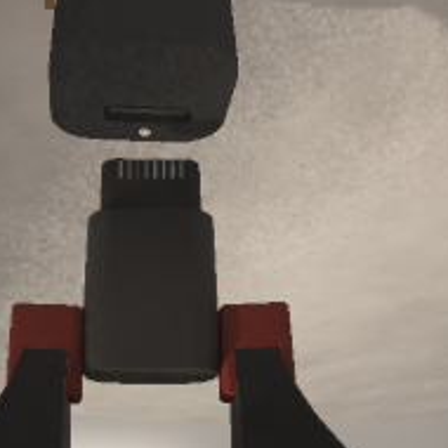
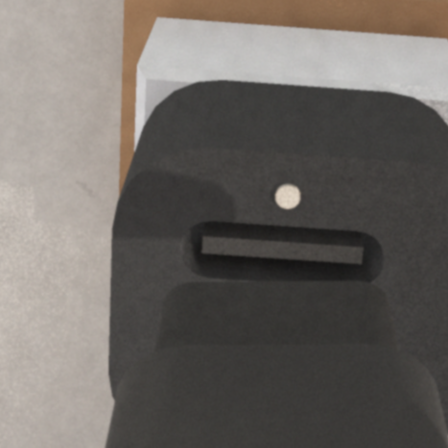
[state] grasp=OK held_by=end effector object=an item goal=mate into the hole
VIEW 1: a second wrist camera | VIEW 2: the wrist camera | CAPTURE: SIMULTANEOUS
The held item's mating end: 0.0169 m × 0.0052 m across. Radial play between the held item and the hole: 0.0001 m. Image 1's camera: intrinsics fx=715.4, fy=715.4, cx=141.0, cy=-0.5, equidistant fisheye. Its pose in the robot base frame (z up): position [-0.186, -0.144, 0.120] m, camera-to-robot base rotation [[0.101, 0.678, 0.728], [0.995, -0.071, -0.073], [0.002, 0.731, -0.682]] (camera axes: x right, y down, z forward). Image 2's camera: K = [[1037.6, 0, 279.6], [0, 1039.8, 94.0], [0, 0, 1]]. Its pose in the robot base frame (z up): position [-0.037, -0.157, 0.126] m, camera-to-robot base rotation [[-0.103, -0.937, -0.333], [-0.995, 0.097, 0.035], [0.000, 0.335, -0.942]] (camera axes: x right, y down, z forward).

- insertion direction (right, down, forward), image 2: [0.00, -0.33, 0.94]
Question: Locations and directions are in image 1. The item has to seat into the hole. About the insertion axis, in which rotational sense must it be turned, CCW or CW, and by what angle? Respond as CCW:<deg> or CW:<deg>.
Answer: CW:4
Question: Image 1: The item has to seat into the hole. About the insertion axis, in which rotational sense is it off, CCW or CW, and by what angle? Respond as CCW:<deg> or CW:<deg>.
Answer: CCW:4
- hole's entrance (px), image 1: (147, 114)
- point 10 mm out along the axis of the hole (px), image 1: (147, 162)
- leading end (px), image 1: (150, 166)
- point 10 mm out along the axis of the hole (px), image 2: (282, 319)
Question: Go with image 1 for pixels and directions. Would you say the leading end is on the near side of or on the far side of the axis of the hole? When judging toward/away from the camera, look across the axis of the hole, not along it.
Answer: far side
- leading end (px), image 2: (276, 309)
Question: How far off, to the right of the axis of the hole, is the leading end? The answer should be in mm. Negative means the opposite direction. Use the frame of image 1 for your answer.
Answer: 0.5
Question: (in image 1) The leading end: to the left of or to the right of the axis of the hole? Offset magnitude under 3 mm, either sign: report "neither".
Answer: neither
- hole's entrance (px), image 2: (282, 254)
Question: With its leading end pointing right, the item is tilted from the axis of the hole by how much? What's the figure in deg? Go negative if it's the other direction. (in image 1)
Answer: 1
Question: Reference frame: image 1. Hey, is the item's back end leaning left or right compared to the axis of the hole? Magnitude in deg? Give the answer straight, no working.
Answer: left, 1°
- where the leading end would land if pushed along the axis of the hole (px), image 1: (150, 117)
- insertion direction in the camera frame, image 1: [0.00, -0.73, 0.68]
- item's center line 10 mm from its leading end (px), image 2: (277, 396)
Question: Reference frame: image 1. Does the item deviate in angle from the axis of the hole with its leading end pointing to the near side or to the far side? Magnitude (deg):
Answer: far side, 2°
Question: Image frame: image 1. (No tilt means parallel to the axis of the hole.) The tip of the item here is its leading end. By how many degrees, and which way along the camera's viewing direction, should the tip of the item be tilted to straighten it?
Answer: 2° toward the camera
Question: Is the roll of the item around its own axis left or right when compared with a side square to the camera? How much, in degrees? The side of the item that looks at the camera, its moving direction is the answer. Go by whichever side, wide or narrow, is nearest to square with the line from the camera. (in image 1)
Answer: right, 1°
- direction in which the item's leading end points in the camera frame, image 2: [-0.01, -0.37, 0.93]
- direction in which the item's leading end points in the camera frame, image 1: [0.01, -0.70, 0.71]
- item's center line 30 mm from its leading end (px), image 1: (150, 329)
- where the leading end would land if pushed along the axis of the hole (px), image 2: (276, 245)
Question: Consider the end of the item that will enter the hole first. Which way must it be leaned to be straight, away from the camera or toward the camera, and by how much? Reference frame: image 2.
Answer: Away from the camera, 2°
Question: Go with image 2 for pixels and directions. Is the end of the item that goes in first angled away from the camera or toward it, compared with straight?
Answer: toward
